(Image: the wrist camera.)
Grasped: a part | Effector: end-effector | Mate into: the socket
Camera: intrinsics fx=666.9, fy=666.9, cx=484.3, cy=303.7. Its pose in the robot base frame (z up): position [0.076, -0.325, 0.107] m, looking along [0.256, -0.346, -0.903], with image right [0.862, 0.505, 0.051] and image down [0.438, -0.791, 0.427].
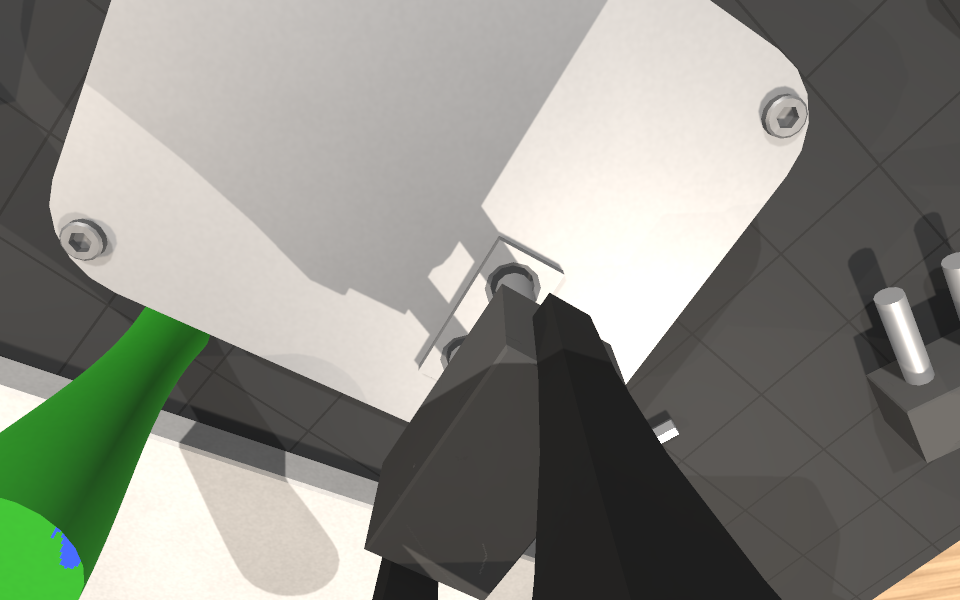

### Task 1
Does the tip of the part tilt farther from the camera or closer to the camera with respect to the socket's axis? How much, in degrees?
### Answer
1.5° farther

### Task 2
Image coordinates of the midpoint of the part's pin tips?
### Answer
[490, 325]

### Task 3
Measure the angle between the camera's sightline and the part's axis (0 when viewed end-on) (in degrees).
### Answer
26.0

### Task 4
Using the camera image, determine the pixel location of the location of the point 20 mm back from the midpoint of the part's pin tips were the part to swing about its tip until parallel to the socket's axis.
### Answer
[501, 412]

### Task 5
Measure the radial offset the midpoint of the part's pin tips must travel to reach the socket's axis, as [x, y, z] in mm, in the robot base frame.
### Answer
[-0.1, 0.0, 0.0]

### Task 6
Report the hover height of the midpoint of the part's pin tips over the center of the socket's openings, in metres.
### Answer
0.0003

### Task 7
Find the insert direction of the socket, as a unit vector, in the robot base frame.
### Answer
[0.00, 0.00, -1.00]

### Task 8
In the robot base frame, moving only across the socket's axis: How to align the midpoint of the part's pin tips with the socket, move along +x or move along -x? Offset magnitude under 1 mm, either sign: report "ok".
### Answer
ok

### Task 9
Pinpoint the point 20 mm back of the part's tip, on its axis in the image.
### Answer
[492, 408]

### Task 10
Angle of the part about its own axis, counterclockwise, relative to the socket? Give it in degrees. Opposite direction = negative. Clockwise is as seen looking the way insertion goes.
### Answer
-0.9

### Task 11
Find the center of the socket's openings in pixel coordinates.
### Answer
[489, 324]

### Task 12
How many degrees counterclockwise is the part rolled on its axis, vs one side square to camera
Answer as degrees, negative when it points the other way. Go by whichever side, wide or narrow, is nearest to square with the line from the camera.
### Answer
-32.6

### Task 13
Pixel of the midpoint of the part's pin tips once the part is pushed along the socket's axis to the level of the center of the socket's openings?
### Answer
[489, 324]

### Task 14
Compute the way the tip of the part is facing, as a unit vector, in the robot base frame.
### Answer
[0.05, 0.01, -1.00]
